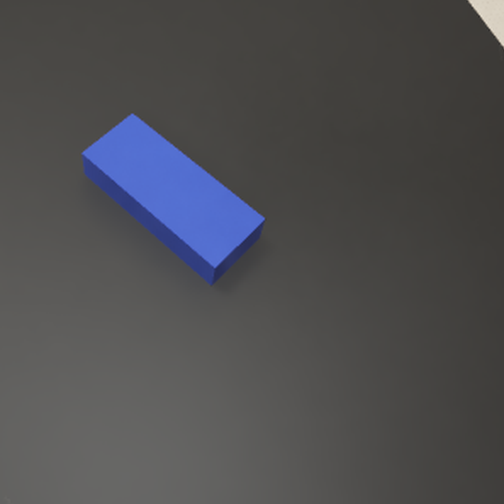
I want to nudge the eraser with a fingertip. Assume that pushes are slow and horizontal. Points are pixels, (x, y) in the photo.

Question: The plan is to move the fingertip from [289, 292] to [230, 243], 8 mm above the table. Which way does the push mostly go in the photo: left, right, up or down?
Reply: left

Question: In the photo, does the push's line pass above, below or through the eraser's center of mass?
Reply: Through it

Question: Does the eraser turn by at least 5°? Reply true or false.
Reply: false
